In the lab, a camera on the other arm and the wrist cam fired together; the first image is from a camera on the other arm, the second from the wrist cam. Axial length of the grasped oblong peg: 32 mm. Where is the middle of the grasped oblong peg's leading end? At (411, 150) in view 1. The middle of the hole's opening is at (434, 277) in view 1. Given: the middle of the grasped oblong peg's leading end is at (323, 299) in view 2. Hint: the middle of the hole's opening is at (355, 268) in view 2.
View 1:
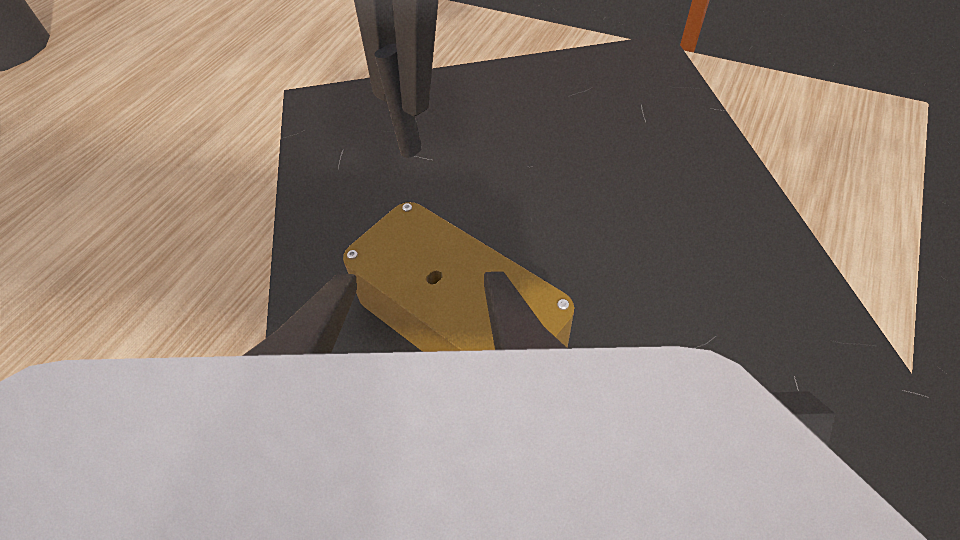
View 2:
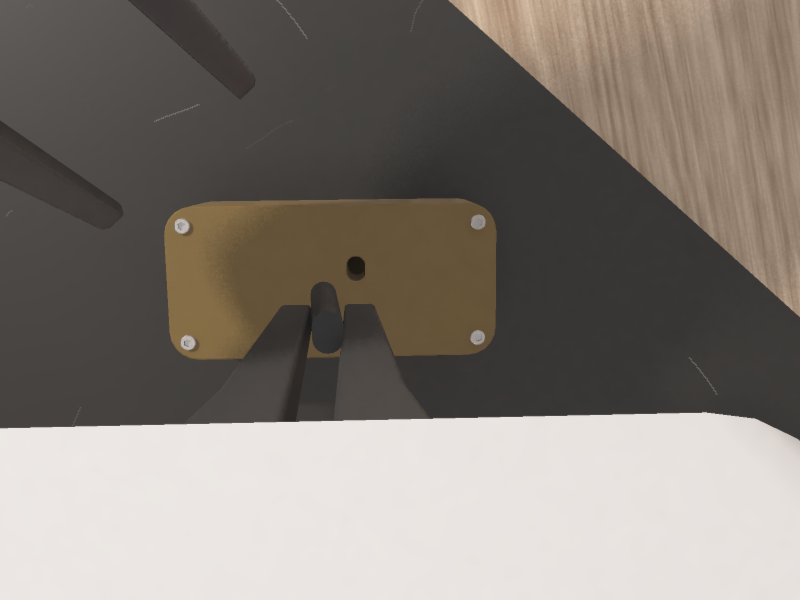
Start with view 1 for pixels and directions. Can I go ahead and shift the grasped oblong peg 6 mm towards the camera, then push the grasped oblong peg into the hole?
Not yet. That move goes the wrong way. Tilt the grasped oblong peg's back end 3° right and 4° towards the camera, pivoting on its tip. Move the grasped oblong peg 6 mm away from the camera. Then slide it straight in.
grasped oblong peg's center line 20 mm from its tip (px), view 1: (397, 91)
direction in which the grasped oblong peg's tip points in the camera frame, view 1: [0.11, 0.64, 0.76]
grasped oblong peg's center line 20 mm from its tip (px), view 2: (326, 318)
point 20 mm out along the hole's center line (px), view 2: (354, 278)
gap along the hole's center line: 74 mm
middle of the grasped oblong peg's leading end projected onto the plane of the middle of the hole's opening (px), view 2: (337, 256)
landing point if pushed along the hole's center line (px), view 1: (437, 289)
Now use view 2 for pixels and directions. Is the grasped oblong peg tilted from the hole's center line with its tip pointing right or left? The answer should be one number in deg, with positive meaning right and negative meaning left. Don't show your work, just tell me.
-4
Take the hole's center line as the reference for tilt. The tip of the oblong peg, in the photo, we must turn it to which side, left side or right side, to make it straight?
right
